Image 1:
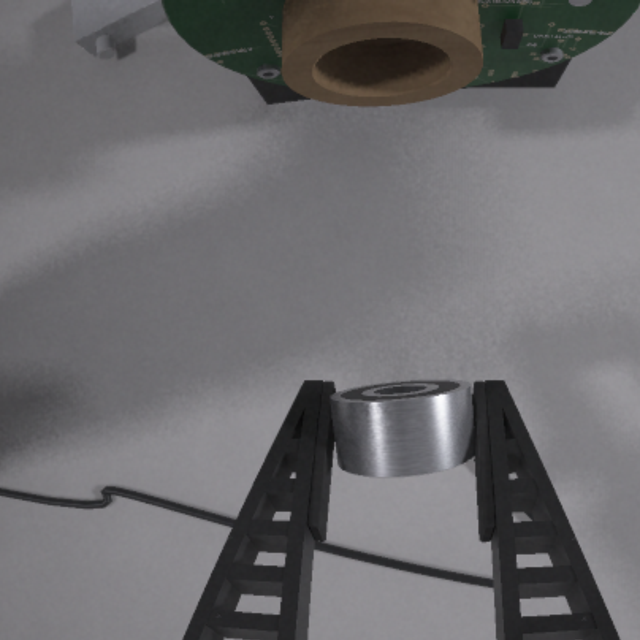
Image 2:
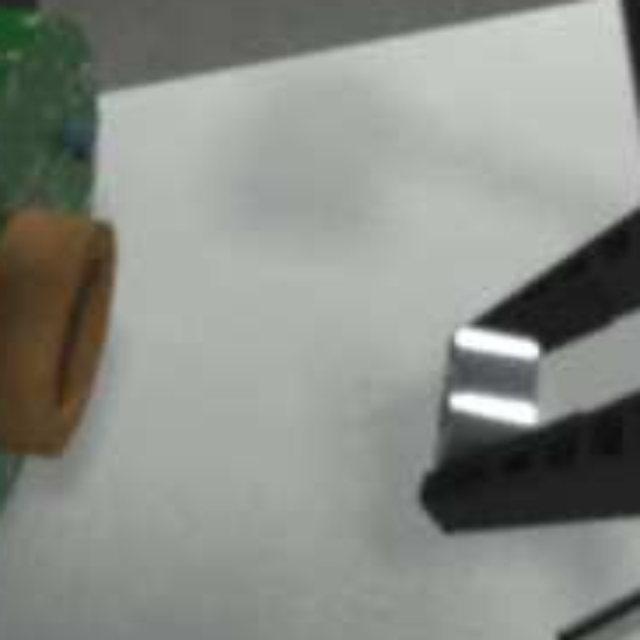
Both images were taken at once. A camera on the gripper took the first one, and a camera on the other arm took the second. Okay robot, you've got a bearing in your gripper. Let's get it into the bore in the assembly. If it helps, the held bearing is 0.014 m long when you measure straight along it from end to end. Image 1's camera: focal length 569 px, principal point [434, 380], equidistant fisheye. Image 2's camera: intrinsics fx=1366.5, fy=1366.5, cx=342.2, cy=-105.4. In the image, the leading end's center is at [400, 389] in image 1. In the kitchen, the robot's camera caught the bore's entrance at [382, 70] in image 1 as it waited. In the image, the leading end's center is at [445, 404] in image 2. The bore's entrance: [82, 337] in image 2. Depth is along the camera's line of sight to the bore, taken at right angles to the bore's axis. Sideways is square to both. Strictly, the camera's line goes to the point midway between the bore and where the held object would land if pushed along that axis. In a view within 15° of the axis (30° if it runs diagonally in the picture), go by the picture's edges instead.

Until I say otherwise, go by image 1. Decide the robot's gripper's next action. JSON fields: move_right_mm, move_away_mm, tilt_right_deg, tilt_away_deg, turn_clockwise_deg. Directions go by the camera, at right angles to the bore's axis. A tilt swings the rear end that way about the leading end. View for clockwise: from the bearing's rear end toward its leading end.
{"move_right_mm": 0.0, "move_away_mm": 0.2, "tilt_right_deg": -1, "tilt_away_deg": -1, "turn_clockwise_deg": 0}
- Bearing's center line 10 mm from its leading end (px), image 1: [404, 437]
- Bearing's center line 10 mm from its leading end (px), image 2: [499, 415]
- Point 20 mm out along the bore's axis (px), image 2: [186, 356]
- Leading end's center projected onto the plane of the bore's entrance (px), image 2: [82, 336]
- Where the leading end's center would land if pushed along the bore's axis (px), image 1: [382, 70]
